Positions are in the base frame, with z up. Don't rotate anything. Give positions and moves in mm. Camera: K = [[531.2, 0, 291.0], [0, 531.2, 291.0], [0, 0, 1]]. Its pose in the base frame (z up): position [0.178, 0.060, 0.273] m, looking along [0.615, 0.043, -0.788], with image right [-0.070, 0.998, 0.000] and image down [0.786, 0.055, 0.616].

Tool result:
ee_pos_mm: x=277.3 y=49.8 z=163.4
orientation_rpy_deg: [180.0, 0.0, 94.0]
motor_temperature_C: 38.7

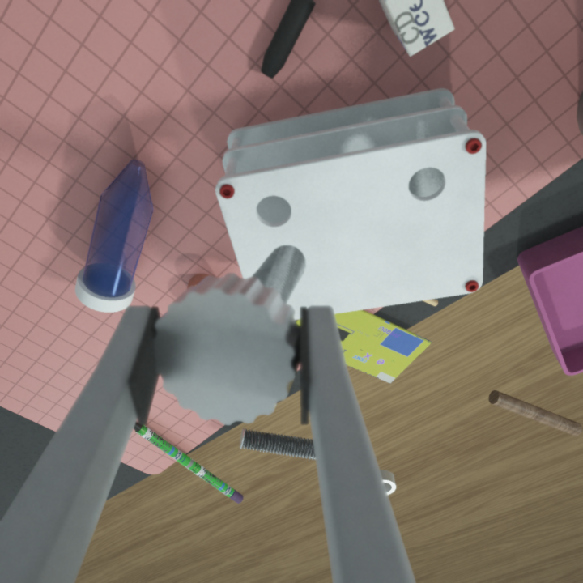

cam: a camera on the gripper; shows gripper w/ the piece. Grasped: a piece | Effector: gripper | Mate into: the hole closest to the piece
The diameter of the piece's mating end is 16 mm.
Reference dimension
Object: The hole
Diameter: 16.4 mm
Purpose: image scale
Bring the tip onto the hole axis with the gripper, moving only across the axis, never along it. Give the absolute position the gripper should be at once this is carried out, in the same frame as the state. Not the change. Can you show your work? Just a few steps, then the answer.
Now at x=277.3 y=49.8 z=163.4
Move by x=-5.4 y=-7.0 z=0.0
x: 277.3 - 5.4 = 271.9
y: 49.8 - 7.0 = 42.8
z: 163.4 + 0.0 = 163.4
Final answer: x=271.9 y=42.8 z=163.4

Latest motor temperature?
38.7 C

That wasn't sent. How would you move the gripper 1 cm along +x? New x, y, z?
x=287.3 y=49.8 z=163.4
